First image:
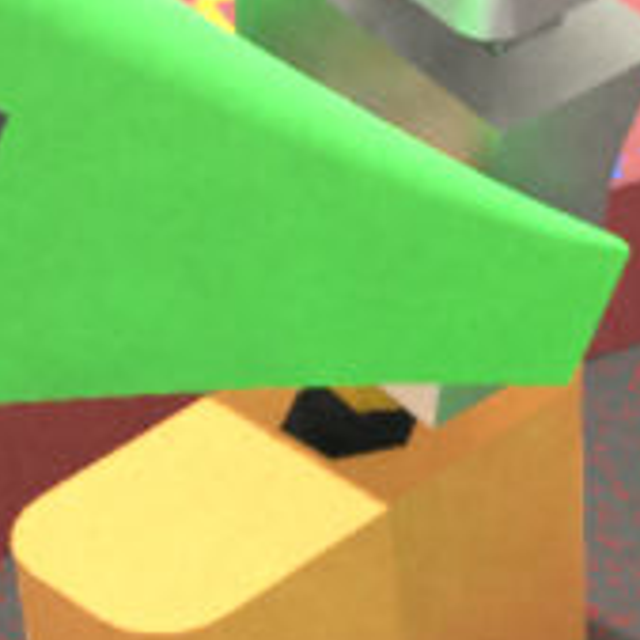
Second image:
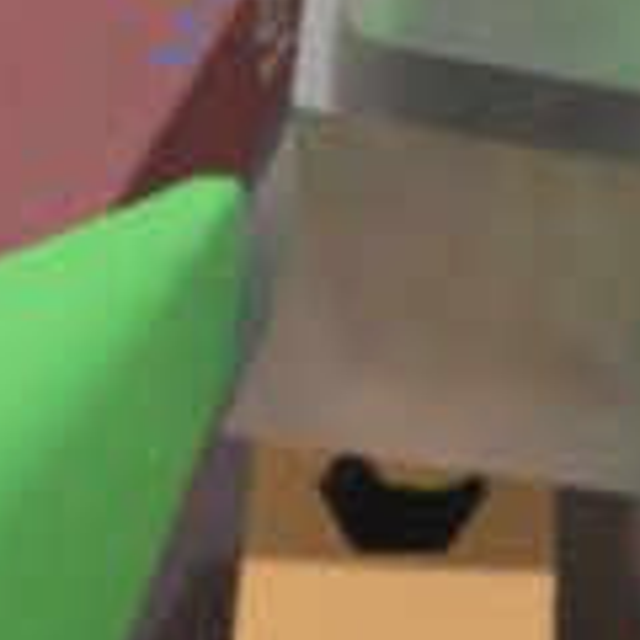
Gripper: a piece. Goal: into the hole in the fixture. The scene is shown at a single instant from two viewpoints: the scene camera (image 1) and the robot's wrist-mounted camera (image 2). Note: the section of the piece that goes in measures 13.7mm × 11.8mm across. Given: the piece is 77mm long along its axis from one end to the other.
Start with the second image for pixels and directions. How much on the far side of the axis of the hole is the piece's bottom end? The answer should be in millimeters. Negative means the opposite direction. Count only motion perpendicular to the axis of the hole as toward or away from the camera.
2
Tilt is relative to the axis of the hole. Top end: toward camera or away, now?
away
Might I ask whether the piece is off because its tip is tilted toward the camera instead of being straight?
Yes
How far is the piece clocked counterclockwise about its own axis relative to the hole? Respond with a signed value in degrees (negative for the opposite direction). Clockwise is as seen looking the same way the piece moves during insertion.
0
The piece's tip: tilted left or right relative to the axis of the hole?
left
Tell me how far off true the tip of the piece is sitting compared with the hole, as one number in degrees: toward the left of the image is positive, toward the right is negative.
13°
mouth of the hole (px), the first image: (352,415)
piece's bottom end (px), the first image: (370,381)
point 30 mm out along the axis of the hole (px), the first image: (334,149)
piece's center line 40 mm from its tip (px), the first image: (439,49)
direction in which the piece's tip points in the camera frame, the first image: [-0.24, 0.69, 0.68]
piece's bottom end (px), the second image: (412,447)
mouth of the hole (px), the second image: (402,487)
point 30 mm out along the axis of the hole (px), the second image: (390,266)
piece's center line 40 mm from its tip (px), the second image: (531,104)
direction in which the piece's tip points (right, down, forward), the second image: [-0.24, 0.68, 0.69]
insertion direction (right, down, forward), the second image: [-0.02, 0.65, 0.76]
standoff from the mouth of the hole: 3 mm
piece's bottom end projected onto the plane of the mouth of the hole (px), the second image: (413,469)
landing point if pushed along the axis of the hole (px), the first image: (372,410)
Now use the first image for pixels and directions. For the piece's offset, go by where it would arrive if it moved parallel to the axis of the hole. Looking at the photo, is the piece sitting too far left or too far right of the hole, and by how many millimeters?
Too far right, 2 mm
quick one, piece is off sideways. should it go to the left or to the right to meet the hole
to the left
